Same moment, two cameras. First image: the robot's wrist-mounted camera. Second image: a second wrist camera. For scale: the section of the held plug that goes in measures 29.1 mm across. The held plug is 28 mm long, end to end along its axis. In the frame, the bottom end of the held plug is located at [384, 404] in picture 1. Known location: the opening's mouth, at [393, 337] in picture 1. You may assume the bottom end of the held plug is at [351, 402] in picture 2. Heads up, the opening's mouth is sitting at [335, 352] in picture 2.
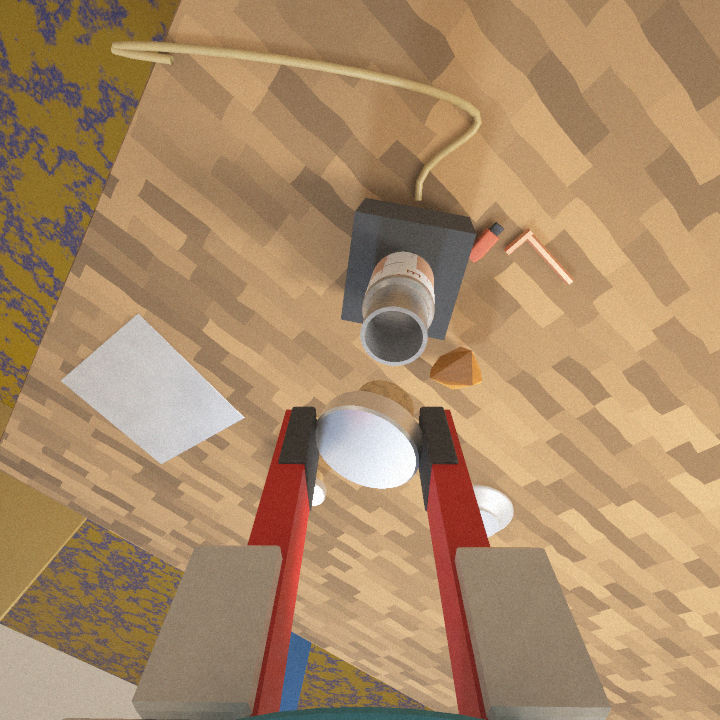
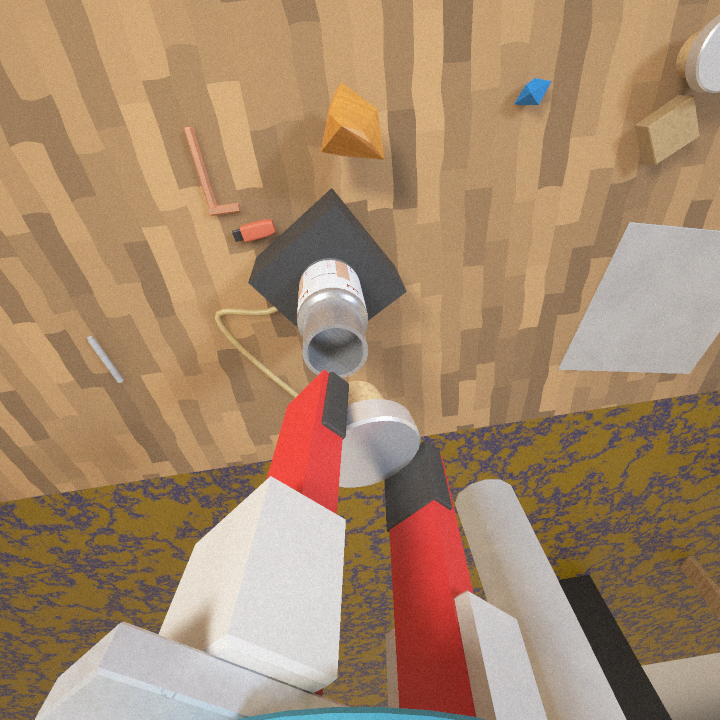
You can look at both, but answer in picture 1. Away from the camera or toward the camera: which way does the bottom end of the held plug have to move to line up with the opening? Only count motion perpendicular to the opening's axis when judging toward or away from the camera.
Toward
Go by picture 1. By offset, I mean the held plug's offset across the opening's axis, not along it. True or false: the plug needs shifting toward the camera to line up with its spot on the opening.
True
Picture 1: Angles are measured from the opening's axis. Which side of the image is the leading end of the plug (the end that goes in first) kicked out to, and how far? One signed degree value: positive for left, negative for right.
-11°
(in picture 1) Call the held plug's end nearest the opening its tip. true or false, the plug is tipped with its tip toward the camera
true
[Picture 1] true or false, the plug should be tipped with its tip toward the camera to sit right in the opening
false
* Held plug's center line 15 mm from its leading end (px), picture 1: [374, 428]
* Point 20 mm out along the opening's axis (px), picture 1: [390, 357]
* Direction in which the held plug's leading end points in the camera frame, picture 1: [0.33, -0.53, 0.78]
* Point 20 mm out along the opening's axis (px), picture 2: [337, 375]
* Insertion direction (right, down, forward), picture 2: [-0.10, -0.57, 0.82]
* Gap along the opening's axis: 46 mm
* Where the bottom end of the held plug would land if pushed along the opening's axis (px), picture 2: [343, 343]
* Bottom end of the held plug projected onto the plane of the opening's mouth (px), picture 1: [393, 349]
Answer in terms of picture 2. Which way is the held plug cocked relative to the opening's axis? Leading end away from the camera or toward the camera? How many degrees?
6 degrees toward
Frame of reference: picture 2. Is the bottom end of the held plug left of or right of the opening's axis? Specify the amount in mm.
5 mm right
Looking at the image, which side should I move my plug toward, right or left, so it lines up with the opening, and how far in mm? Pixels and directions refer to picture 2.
Left, 5 mm
